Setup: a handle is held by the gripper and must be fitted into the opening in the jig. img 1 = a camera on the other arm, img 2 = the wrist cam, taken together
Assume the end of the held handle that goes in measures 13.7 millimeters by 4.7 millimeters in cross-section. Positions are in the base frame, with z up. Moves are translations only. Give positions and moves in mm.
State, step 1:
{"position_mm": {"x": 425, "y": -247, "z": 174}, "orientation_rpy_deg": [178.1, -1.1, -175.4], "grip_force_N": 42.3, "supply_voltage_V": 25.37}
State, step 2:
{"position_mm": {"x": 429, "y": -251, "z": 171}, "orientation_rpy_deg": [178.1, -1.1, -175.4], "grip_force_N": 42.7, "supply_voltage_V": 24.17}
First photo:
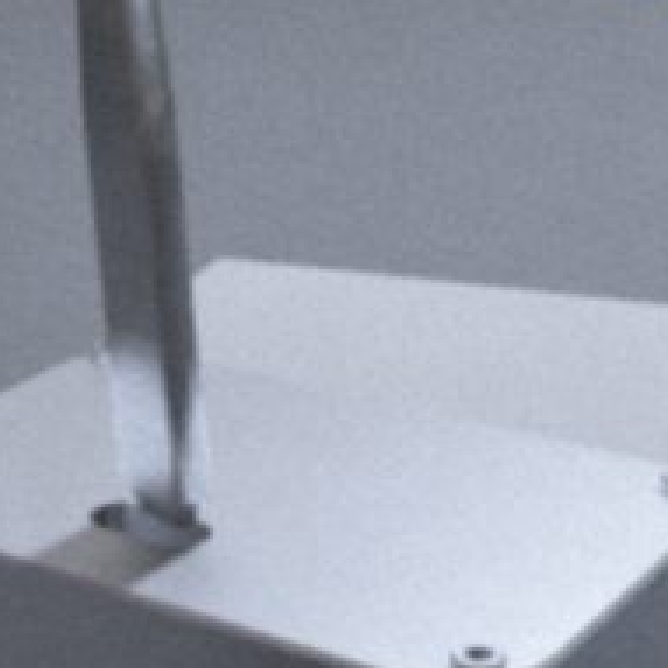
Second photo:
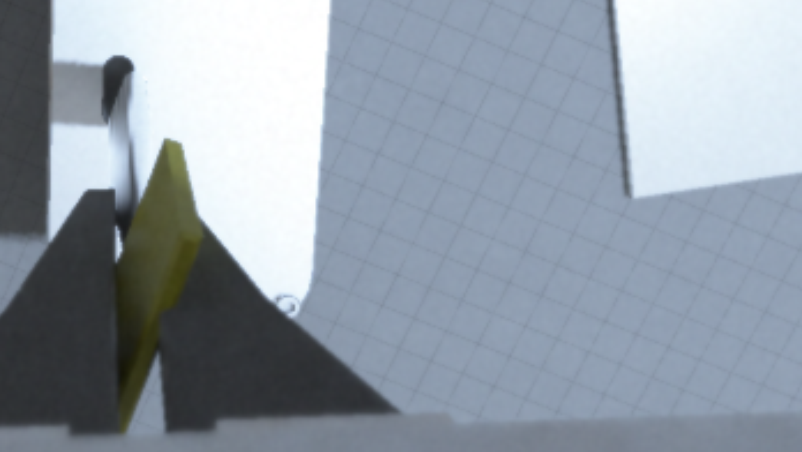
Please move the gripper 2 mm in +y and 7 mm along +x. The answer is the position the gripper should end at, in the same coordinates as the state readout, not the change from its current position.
{"x": 436, "y": -249, "z": 171}
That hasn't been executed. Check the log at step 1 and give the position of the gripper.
{"x": 425, "y": -247, "z": 174}
